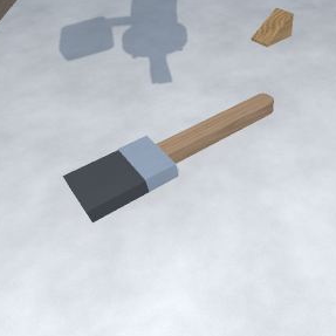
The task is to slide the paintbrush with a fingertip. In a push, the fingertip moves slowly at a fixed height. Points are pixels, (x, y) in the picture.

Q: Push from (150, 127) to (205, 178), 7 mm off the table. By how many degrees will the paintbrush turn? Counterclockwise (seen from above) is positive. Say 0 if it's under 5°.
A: -34
